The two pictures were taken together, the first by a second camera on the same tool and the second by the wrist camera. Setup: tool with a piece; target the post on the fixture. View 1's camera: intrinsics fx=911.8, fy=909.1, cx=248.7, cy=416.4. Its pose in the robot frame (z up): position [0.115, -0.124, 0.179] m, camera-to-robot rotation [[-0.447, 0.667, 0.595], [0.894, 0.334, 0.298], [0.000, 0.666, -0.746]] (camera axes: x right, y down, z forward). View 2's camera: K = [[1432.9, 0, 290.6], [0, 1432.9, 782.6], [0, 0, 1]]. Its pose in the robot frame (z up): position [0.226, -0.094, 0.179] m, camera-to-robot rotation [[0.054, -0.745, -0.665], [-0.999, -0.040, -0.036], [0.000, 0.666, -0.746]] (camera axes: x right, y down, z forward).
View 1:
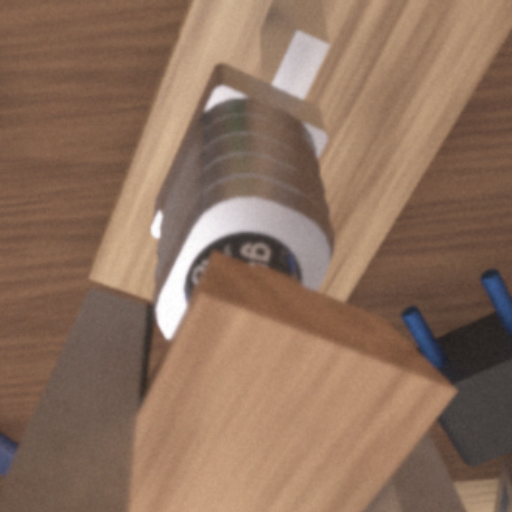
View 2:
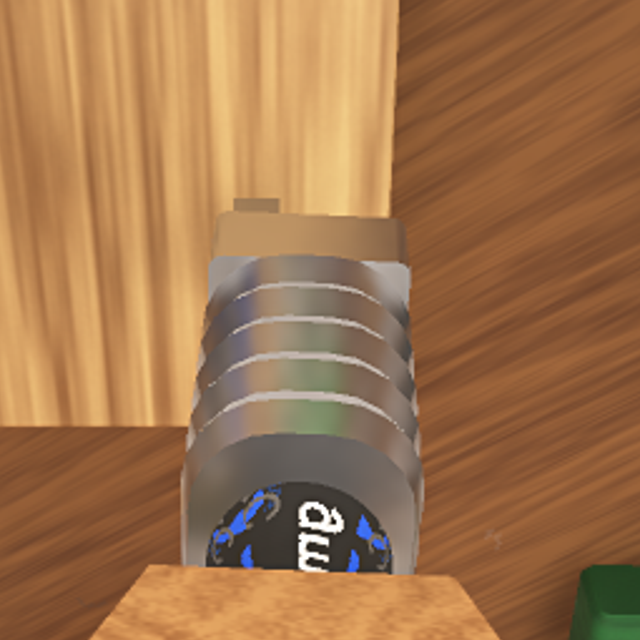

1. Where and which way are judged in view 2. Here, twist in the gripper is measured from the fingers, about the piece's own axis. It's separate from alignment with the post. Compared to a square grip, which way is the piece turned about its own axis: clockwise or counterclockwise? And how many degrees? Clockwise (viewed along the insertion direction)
1.9° clockwise
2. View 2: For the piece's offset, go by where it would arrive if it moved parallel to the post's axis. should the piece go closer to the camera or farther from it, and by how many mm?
farther from the camera, 10.1 mm
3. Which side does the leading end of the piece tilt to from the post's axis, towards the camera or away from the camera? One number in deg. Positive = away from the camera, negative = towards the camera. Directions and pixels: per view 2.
-2.2
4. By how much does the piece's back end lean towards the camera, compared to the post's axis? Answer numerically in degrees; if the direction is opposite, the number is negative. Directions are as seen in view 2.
-2.2
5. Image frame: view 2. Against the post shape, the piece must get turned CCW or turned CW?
CCW
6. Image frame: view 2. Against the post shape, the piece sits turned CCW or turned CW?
CW
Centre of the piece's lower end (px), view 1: x=235, y=158
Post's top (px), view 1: x=295, y=76
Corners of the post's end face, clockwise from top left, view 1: x=297, y=30, x=330, y=45, x=293, y=120, x=261, y=107
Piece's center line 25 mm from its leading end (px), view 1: x=240, y=243
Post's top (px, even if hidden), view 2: x=251, y=382
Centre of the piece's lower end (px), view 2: x=305, y=342
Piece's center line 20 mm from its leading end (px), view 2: x=302, y=459
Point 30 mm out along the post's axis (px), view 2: x=244, y=540
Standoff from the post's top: 12.5 mm
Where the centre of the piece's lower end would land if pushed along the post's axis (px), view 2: x=304, y=286
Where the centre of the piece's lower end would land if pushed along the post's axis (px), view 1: x=236, y=121
